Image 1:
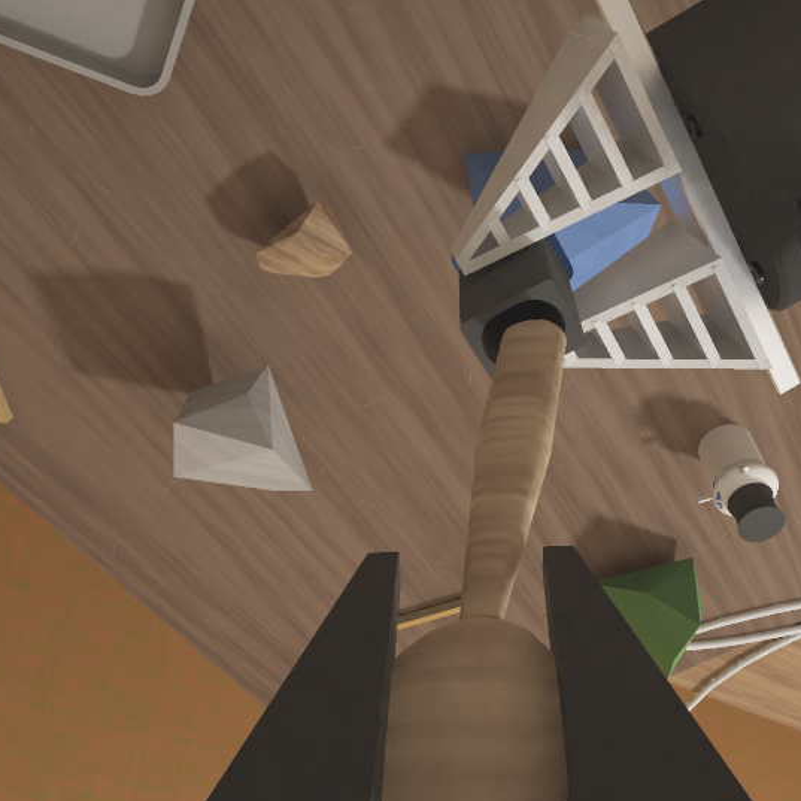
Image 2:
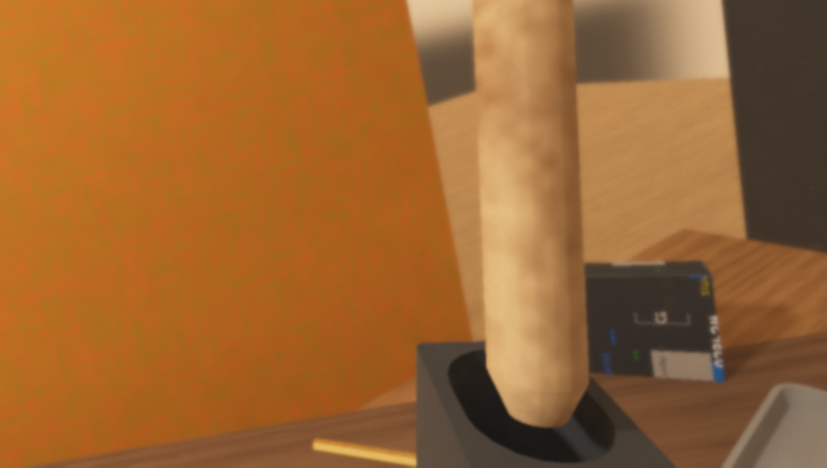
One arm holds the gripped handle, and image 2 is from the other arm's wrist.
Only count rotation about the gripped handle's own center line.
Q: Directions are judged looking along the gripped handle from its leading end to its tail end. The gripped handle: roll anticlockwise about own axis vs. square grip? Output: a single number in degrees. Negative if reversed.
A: -8
